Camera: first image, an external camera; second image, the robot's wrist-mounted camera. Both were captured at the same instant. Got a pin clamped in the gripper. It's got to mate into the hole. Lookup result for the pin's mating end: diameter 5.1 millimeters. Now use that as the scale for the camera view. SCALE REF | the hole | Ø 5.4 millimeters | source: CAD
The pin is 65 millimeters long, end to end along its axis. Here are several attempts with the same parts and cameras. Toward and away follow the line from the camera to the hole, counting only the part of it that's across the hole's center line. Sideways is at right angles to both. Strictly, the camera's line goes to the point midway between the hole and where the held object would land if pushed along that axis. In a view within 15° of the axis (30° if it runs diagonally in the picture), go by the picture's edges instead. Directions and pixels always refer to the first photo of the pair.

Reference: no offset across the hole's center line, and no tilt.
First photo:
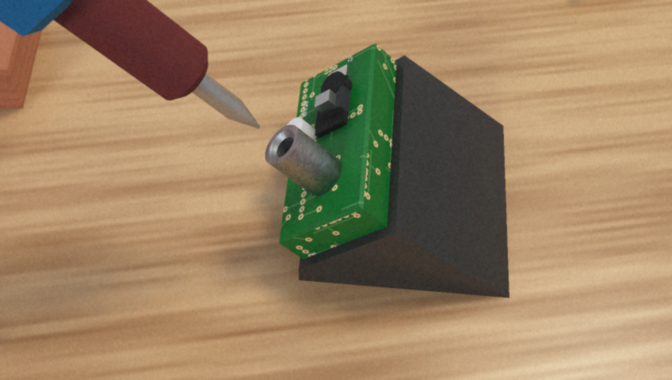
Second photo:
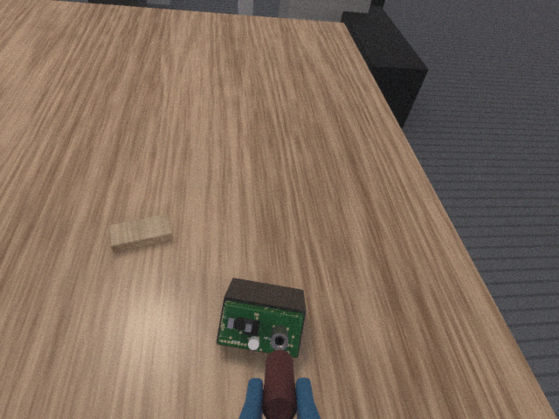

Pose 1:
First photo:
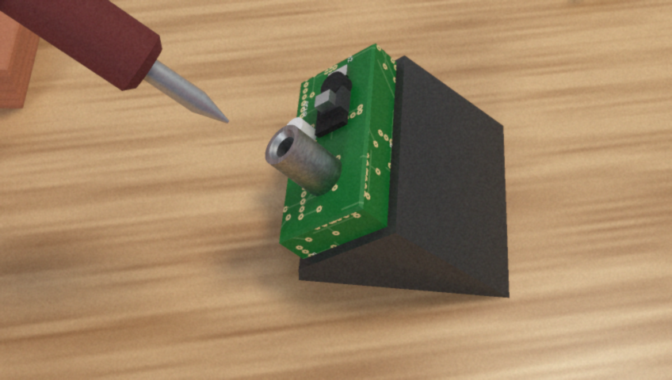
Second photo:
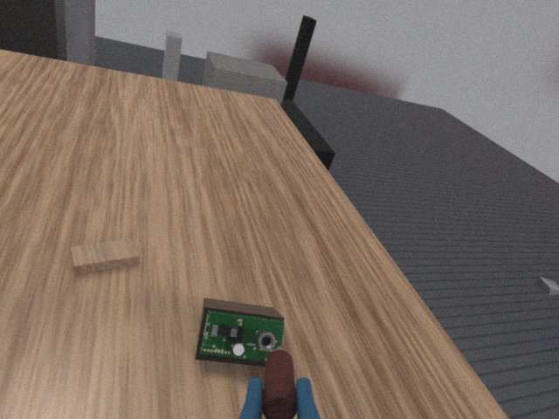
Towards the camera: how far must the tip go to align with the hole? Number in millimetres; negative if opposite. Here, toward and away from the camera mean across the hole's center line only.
-3

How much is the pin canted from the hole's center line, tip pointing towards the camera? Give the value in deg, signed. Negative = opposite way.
18.3

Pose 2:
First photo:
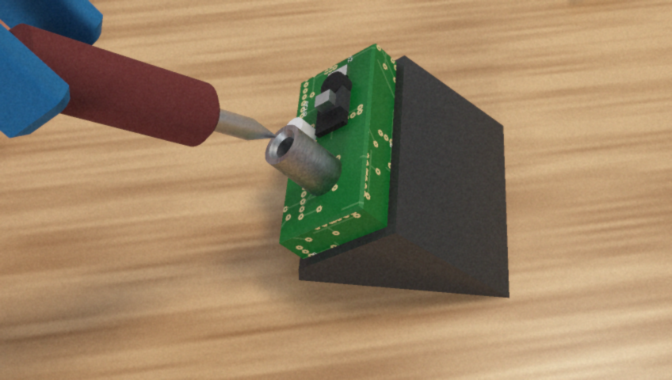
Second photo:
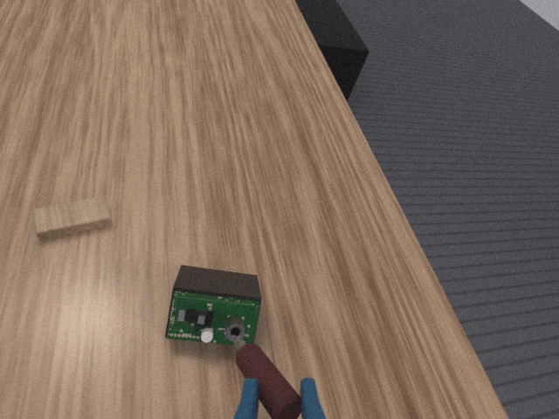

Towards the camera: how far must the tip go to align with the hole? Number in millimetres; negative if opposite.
1

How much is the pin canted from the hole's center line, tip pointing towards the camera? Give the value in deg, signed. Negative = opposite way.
-11.5

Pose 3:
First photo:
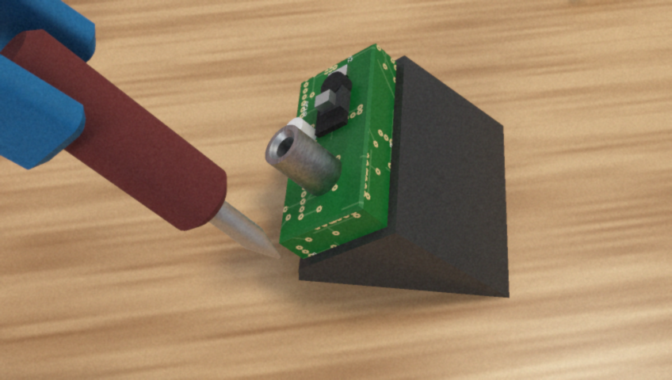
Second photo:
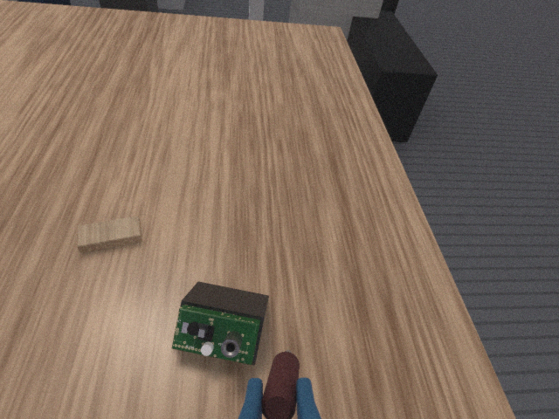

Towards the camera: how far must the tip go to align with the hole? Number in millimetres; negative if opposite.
-27

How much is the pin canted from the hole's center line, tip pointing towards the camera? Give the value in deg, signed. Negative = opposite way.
2.1

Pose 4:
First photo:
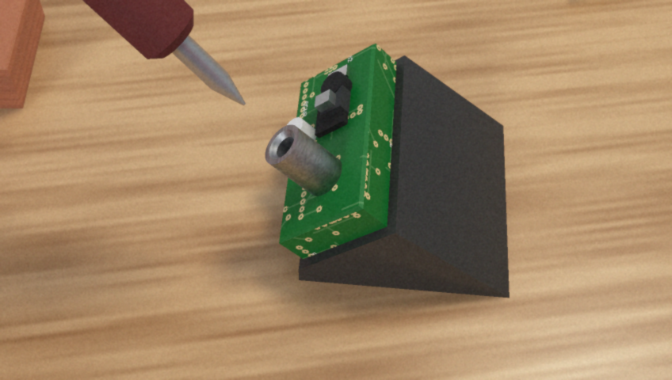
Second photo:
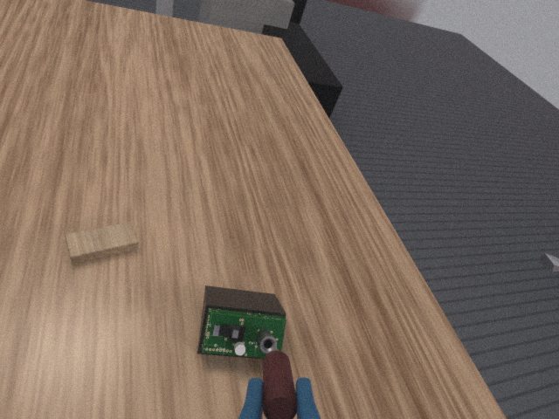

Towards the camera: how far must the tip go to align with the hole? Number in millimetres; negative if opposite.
-2

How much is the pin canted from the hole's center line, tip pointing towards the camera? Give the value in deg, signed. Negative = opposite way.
9.2

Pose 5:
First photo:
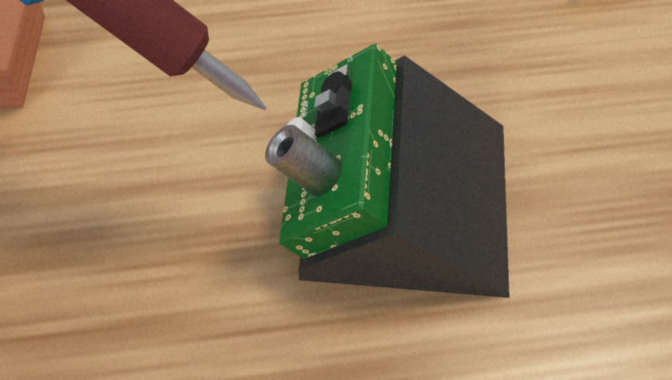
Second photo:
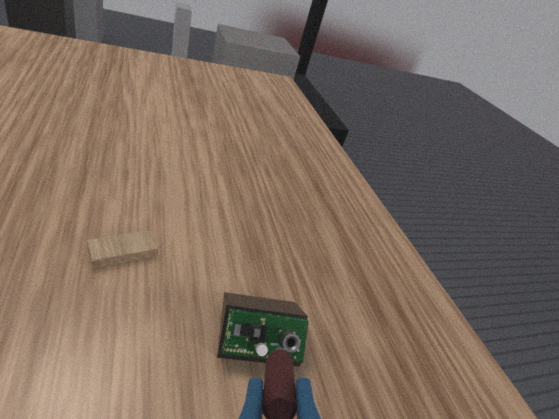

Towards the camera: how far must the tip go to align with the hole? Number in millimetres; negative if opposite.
7

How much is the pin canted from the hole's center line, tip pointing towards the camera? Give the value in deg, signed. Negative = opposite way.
14.9
